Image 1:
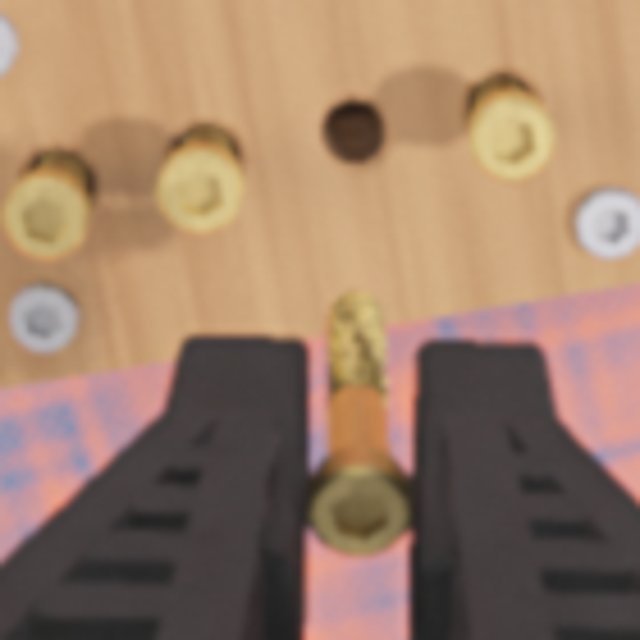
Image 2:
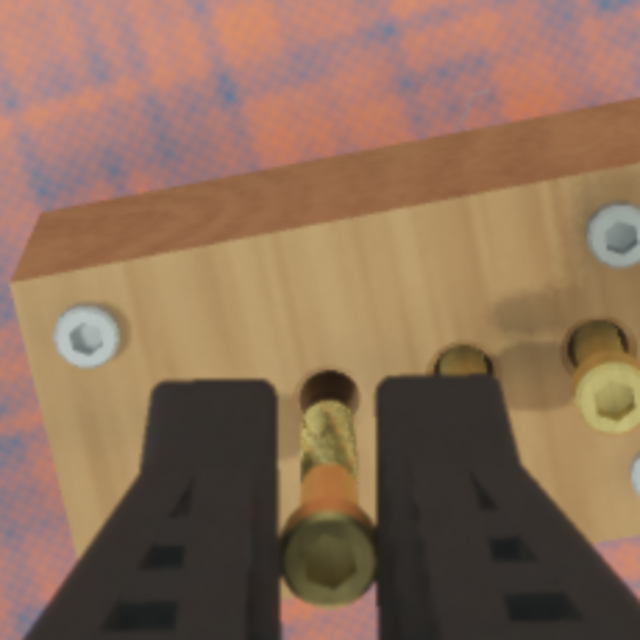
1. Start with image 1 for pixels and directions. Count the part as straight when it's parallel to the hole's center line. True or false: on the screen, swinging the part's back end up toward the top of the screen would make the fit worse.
False
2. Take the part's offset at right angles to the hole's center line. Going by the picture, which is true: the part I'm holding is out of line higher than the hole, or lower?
lower
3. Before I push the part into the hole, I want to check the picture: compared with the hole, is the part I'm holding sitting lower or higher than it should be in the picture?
lower
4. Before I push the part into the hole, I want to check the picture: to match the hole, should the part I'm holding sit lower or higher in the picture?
higher
